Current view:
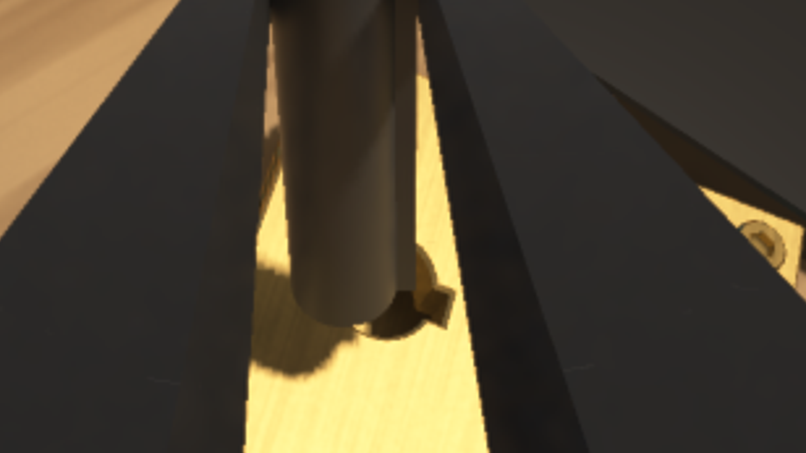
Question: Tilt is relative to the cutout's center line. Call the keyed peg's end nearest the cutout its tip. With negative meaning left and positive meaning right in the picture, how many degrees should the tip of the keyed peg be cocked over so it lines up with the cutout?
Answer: -13.6°
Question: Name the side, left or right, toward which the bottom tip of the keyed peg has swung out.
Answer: right
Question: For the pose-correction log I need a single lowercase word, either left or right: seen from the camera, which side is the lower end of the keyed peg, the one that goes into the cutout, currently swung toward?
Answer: right
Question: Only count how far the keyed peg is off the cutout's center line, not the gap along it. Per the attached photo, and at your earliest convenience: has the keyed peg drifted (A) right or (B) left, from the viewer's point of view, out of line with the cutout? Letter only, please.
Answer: B
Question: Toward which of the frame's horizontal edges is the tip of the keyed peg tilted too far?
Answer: Toward the bottom edge
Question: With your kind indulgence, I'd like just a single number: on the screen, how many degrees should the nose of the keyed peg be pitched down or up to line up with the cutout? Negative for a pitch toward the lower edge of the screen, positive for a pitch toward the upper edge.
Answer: +15.0°
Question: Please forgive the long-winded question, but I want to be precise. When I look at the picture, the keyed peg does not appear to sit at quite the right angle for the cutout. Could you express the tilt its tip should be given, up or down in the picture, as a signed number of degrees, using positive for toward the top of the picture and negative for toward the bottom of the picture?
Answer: +15.0°
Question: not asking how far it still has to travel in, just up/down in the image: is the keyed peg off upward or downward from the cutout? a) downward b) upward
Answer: a
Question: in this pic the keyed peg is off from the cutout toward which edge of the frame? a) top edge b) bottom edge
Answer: b
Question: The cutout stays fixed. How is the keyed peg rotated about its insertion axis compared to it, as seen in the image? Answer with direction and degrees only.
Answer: counterclockwise 17.6 degrees
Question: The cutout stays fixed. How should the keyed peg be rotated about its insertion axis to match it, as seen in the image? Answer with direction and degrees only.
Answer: clockwise 17.6 degrees
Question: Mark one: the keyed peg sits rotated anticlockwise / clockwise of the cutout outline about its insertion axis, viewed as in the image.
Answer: anticlockwise
